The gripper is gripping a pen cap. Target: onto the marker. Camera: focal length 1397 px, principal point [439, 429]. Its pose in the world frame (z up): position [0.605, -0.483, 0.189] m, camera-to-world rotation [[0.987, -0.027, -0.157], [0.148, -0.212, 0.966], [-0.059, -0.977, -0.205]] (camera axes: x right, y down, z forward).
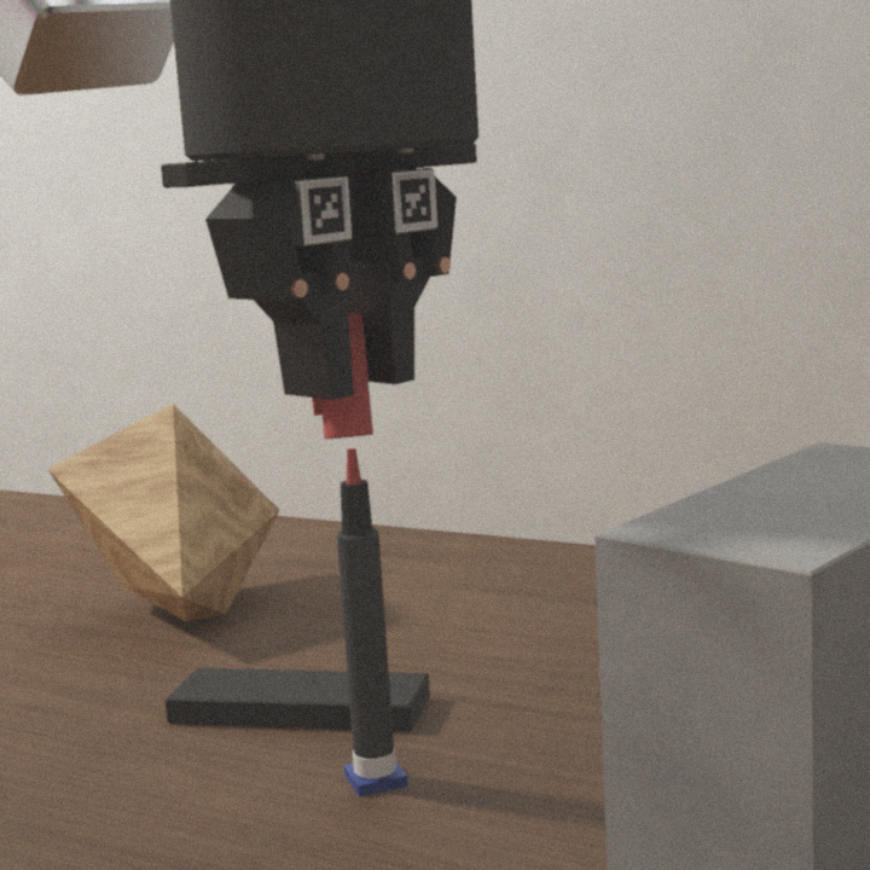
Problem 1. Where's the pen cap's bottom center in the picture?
[348, 437]

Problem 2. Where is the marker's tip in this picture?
[351, 449]

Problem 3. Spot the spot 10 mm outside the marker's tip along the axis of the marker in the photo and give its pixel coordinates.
[348, 414]

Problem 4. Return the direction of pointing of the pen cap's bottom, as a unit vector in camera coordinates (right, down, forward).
[0.10, 1.00, -0.02]

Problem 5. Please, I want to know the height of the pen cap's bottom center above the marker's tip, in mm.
4

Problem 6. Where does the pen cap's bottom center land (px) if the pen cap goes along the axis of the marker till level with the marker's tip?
[350, 452]

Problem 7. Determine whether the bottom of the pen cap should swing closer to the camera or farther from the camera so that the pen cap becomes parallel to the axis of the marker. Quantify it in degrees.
13 degrees farther

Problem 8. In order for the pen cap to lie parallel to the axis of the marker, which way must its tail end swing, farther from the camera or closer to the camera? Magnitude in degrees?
13 degrees closer

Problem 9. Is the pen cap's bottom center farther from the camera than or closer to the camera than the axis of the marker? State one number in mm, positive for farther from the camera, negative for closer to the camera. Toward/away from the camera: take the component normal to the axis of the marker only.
-4

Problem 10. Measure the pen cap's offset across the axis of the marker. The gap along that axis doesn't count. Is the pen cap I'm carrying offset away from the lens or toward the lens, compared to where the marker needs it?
It's offset toward the lens.

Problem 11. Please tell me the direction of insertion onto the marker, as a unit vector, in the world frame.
[0.00, 0.00, -1.00]

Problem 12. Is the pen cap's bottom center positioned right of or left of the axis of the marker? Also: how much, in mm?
0 mm

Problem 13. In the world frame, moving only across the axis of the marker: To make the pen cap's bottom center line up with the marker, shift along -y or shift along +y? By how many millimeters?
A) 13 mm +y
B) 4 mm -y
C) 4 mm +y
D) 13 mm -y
C

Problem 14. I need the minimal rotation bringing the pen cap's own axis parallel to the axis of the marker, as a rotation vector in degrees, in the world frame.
[12, 4, 0]
